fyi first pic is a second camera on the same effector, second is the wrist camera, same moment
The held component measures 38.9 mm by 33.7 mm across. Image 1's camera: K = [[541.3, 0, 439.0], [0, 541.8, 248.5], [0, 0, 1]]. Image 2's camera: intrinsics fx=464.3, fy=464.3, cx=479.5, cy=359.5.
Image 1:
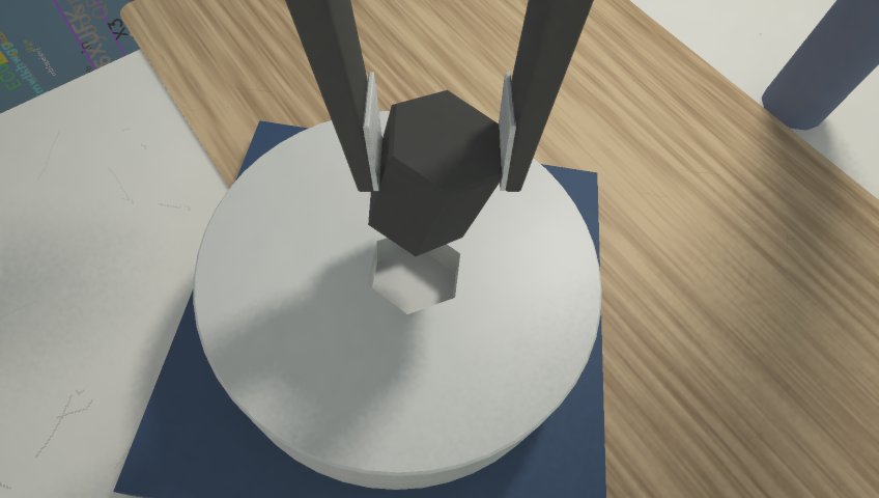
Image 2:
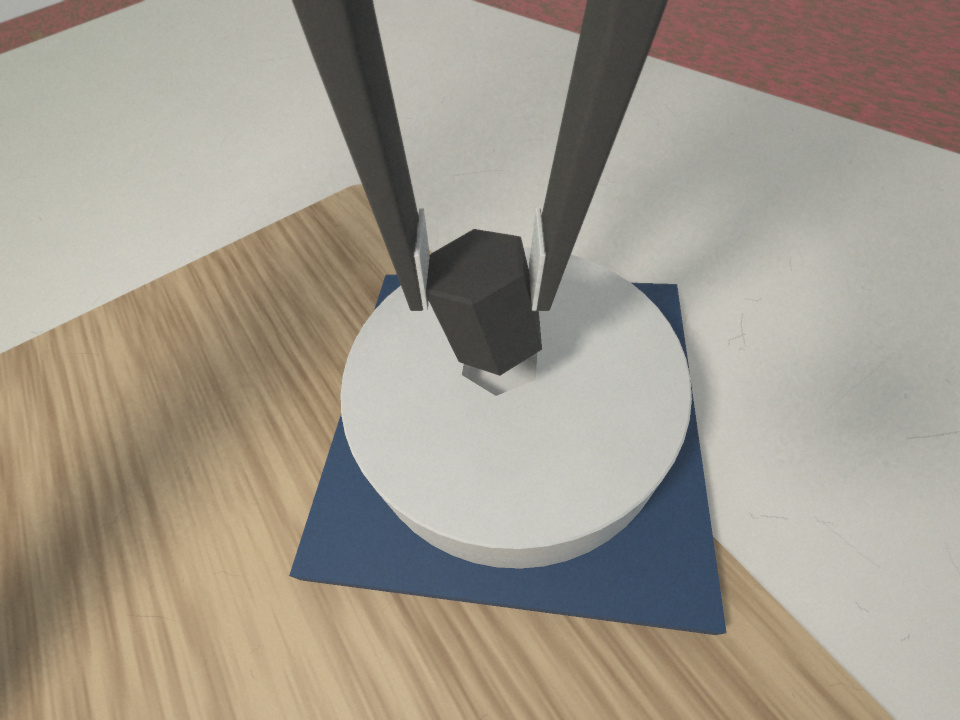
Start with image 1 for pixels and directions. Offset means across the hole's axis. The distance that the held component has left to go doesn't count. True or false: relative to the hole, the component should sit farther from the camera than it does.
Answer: False

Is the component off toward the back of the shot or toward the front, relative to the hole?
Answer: Toward the back

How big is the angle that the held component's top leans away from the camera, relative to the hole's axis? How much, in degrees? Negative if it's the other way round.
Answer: -3.5

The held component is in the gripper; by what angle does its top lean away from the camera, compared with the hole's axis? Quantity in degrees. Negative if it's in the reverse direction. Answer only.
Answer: -3.5

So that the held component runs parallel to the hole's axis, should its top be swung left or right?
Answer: left

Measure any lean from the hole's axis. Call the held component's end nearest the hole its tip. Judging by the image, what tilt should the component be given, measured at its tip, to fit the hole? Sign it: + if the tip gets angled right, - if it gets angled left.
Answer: 10.1°

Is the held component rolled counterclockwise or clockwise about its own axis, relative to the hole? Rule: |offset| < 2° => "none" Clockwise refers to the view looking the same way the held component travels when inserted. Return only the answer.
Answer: counterclockwise

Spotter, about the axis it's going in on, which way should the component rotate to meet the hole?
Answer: Clockwise
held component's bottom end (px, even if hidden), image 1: (416, 208)
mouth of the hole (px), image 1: (415, 268)
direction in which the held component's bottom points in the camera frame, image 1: [-0.25, 0.42, 0.87]
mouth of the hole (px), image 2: (500, 359)
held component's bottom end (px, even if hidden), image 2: (500, 338)
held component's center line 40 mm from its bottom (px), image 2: (474, 265)
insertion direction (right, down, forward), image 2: [0.08, 0.55, 0.83]
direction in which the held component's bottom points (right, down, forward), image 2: [0.25, 0.59, 0.76]
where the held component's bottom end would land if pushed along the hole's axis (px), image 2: (503, 375)
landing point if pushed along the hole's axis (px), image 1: (413, 248)
